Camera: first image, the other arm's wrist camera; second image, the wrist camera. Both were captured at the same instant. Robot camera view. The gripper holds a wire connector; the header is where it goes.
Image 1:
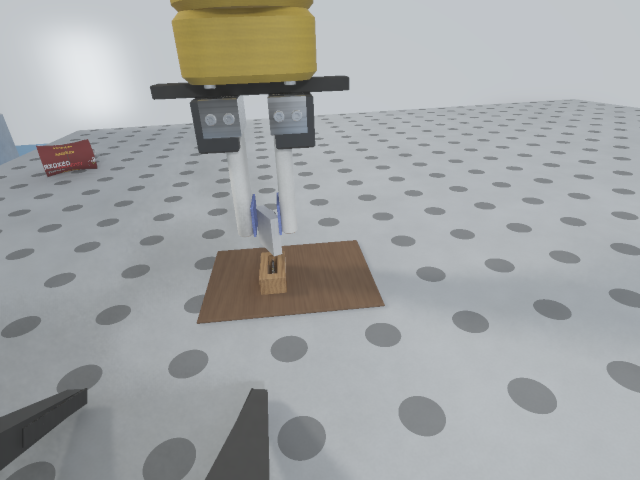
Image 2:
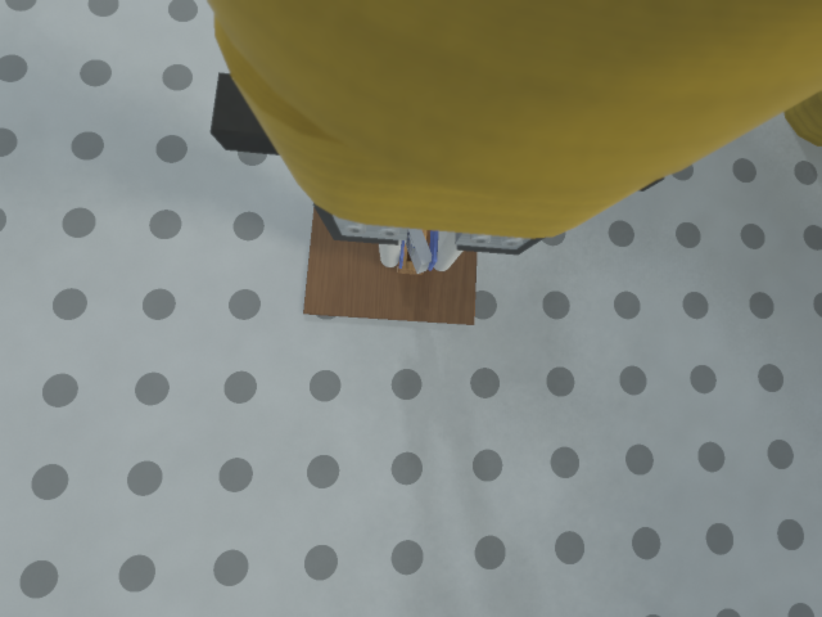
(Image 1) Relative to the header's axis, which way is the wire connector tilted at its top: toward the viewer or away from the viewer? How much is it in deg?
0.0 deg
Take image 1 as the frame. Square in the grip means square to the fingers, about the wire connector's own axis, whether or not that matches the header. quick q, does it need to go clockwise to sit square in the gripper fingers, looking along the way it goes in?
yes
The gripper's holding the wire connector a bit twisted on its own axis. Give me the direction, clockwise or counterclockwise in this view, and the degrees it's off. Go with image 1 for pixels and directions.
Counterclockwise, 25.1°
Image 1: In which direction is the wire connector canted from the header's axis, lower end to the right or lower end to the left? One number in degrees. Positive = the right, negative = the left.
0.0
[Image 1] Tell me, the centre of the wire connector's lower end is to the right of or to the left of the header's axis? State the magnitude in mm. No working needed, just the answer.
left, 0.2 mm
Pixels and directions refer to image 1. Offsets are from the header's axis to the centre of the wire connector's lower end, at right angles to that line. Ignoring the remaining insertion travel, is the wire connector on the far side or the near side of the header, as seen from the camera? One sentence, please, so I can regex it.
It is on the far side.
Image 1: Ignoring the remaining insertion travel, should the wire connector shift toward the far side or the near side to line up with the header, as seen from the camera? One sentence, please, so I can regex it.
It should shift toward the near side.
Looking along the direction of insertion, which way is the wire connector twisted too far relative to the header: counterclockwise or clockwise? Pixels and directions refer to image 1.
counterclockwise
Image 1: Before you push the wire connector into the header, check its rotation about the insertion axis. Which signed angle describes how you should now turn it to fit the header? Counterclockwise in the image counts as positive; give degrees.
-25.1°
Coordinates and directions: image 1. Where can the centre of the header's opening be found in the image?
[272, 263]
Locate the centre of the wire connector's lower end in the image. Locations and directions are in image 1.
[270, 248]
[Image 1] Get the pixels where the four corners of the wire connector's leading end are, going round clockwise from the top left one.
[259, 242], [267, 240], [282, 254], [274, 256]
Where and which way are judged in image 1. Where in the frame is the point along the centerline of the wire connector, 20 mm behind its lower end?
[267, 216]
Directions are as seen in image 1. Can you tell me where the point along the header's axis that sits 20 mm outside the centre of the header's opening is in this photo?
[269, 232]
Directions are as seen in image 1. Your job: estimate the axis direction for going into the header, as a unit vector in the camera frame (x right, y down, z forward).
[0.04, 0.89, 0.45]
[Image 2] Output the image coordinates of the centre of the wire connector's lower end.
[414, 253]
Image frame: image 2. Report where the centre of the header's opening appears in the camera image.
[413, 242]
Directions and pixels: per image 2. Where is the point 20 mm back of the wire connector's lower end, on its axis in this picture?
[417, 240]
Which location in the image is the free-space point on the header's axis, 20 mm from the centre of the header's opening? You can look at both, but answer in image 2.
[416, 228]
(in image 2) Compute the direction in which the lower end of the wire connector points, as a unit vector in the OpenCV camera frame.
[-0.07, 0.10, 0.99]
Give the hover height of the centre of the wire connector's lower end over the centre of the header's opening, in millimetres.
5.9 mm
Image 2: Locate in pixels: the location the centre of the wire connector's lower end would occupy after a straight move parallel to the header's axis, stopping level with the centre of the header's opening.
[413, 257]
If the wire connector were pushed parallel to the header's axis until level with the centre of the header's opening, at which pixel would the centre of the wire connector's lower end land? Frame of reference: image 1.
[271, 257]
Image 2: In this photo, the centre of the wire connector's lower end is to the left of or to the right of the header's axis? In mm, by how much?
right, 2.1 mm
